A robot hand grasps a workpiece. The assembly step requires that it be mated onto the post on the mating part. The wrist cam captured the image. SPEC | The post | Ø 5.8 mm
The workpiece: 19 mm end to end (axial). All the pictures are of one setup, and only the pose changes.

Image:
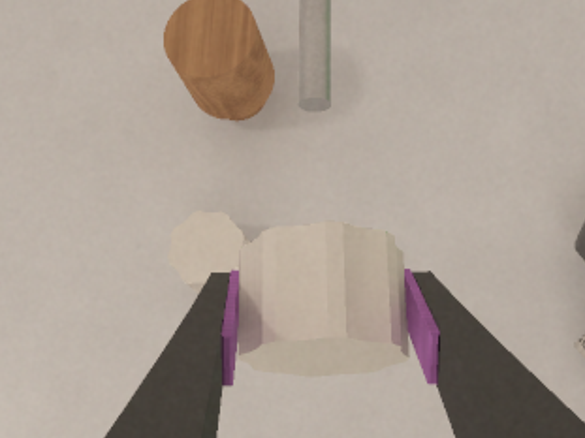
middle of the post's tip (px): x=314, y=104

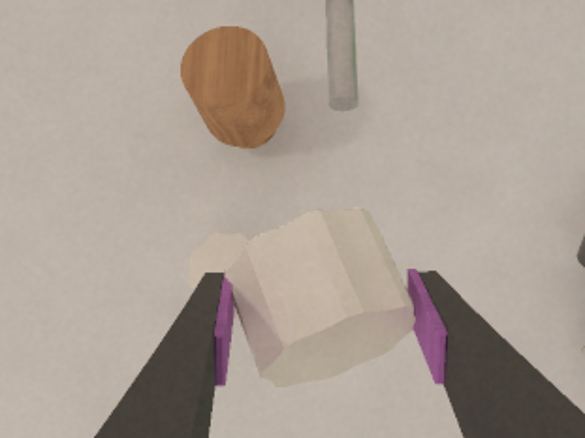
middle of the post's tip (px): x=343, y=104

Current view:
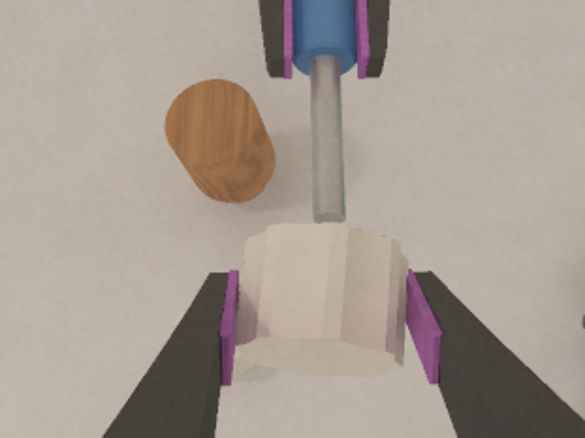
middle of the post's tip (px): x=329, y=218

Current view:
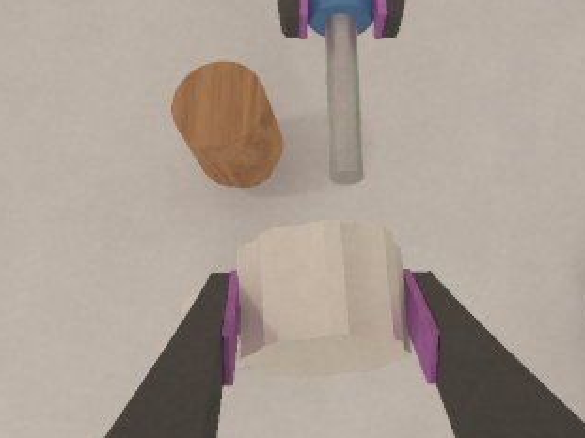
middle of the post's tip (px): x=346, y=178

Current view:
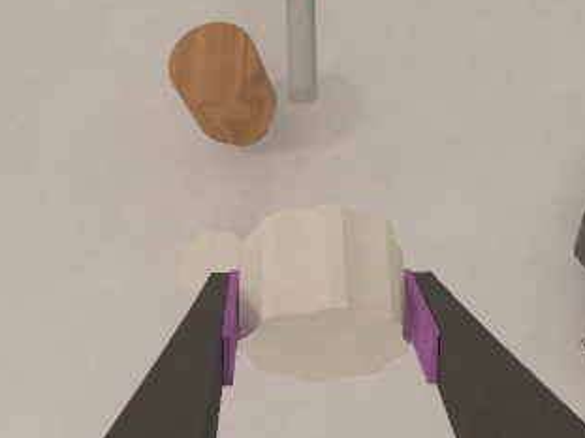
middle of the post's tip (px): x=302, y=95

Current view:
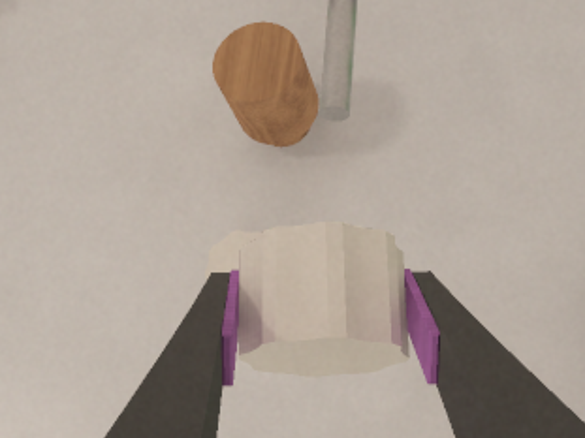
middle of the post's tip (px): x=334, y=113

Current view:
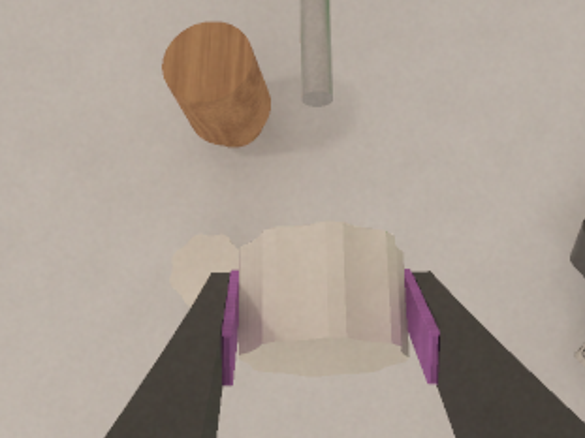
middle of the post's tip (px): x=317, y=99
